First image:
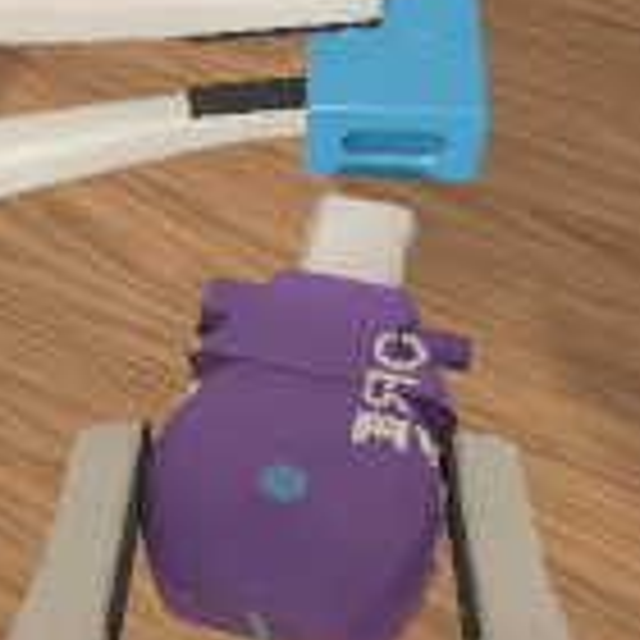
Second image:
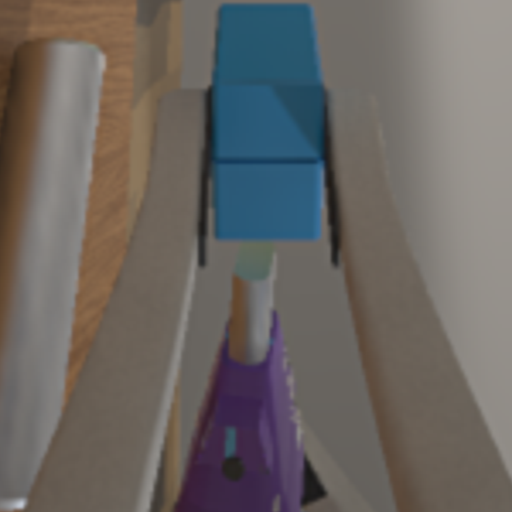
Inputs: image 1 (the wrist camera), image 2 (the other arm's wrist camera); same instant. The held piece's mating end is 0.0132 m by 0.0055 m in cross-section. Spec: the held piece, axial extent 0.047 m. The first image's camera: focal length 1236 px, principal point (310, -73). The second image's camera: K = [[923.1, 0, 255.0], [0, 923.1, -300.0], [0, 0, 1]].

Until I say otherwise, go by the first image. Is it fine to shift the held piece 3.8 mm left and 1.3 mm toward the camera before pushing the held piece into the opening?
Not yet. That move goes the wrong way. Swing the held piece's back end 13° right and 3° toward the camera, pivoting on its leading end. Roll it 6° clockwise, as seen from its back end. Shift the held piece 3.8 mm right and 1.3 mm toward the camera. Then push it straight in.

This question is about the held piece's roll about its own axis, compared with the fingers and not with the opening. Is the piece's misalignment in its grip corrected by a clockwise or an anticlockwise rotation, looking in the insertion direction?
Clockwise

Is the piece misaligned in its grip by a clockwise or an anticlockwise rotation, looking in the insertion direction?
Anticlockwise
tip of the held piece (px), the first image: (366, 211)
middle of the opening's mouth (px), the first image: (394, 145)
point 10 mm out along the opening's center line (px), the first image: (397, 213)
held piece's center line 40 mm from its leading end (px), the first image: (283, 550)
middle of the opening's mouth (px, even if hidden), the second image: (266, 187)
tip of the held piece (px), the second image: (255, 258)
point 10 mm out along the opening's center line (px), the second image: (266, 247)
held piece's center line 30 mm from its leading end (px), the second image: (241, 474)
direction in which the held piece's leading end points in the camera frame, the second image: [0.07, -0.99, 0.08]
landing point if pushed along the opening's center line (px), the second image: (255, 204)
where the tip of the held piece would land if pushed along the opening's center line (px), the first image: (365, 152)

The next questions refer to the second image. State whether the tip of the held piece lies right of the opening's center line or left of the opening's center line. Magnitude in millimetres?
left, 1.6 mm
